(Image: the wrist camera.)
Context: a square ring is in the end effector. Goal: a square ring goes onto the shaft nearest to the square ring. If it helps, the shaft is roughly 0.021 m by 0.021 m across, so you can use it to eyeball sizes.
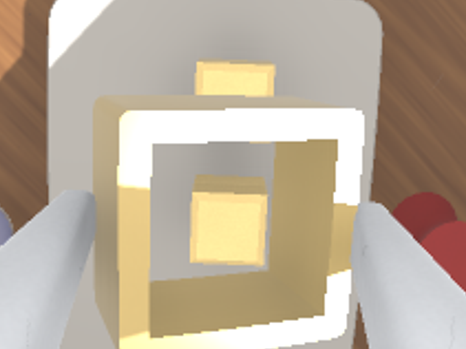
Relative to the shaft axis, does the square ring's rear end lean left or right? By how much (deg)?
21 degrees right

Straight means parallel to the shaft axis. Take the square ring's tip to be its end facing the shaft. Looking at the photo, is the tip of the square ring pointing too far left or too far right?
It's pointing too far left.

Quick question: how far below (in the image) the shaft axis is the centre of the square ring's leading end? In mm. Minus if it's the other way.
6.0

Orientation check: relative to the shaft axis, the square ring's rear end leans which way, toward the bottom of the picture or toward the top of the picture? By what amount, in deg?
0 degrees

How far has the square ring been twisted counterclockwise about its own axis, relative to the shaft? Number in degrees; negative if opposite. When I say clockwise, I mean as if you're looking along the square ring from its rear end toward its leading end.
0

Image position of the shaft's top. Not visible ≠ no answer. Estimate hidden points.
(234, 103)

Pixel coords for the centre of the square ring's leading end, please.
(198, 201)

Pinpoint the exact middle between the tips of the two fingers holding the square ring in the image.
(222, 217)

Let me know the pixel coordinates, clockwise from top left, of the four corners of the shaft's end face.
(203, 70), (267, 73), (264, 136), (200, 133)

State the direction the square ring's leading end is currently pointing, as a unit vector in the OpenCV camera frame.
[-0.34, -0.16, 0.93]

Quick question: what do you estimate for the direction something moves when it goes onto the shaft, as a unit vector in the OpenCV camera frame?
[0.03, -0.18, 0.98]

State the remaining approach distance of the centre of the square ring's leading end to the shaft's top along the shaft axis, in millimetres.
Hard to tell from nearly end-on: probably 67 to 85 mm. A look from the side would settle it.

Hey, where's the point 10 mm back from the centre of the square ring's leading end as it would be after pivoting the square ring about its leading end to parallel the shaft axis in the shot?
(194, 221)

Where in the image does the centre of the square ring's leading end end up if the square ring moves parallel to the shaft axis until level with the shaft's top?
(212, 125)

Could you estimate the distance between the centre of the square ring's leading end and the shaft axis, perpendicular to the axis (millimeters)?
8.3
